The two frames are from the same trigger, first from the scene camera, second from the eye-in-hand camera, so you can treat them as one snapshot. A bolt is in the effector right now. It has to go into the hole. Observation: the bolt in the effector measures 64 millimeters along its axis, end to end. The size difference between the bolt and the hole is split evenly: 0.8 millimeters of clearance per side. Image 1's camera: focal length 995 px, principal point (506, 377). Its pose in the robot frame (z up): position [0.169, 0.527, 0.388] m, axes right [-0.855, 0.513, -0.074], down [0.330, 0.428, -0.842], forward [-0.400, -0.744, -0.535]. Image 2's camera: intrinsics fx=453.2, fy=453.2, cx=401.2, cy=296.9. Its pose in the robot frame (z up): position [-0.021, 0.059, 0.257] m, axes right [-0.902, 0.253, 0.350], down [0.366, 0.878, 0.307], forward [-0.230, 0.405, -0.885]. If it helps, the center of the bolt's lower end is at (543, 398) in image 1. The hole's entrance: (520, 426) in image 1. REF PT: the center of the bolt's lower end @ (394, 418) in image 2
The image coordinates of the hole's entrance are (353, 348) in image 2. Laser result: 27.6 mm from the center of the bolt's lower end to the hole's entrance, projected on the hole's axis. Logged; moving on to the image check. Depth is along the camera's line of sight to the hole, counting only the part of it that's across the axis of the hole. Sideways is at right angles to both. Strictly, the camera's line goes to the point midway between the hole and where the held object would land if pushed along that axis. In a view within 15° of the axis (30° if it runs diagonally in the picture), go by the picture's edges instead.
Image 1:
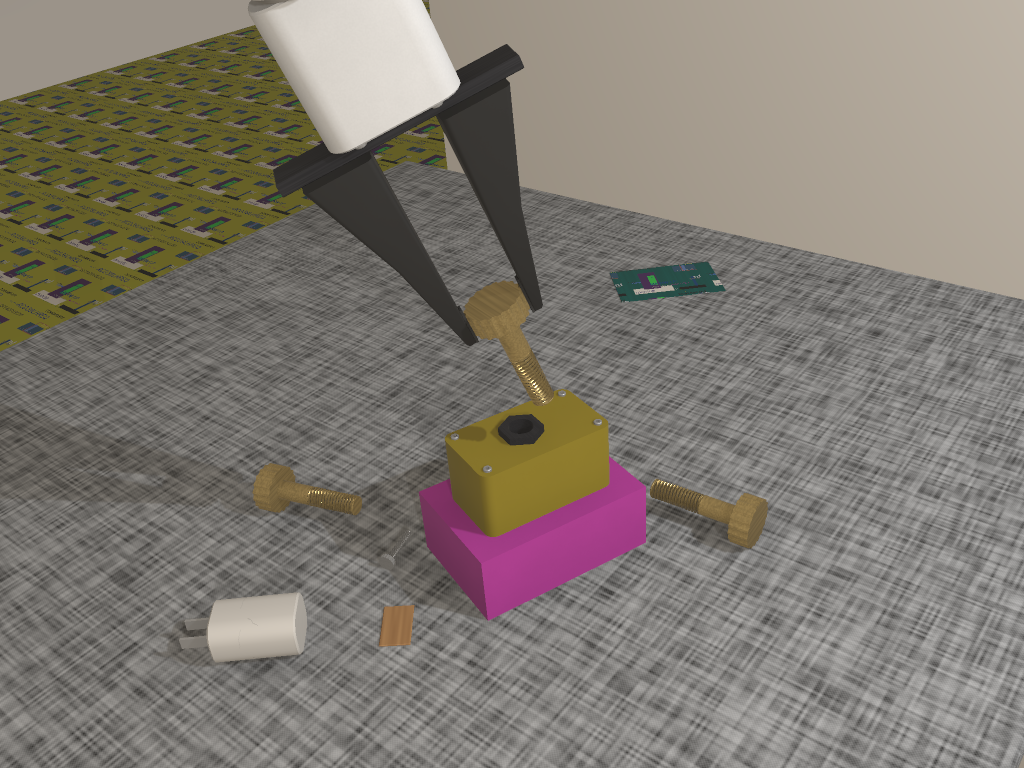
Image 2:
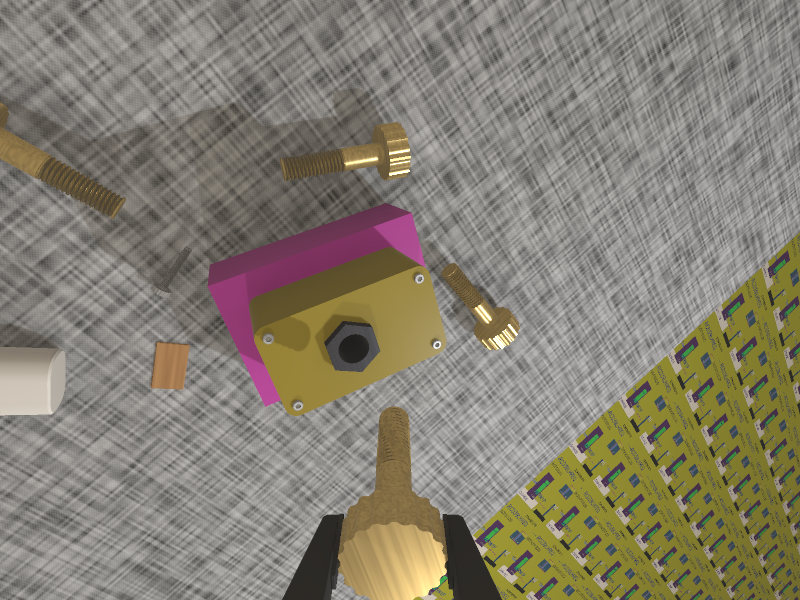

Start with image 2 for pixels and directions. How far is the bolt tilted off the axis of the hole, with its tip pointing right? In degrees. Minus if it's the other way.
18.1
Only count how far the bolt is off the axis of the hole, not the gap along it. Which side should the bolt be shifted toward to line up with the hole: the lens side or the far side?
the lens side
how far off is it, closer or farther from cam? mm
farther, 21 mm
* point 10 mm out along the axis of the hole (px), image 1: (519, 410)
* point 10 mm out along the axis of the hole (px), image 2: (360, 358)
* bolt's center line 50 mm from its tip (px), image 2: (393, 521)
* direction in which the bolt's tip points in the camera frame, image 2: [-0.01, -0.34, 0.94]
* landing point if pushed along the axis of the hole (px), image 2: (373, 384)
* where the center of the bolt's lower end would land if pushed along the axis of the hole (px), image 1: (546, 443)
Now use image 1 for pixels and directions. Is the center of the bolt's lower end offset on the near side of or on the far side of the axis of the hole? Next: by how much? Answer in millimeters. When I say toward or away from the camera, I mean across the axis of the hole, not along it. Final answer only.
near side, 17 mm
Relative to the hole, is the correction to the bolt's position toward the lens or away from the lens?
Away from the lens
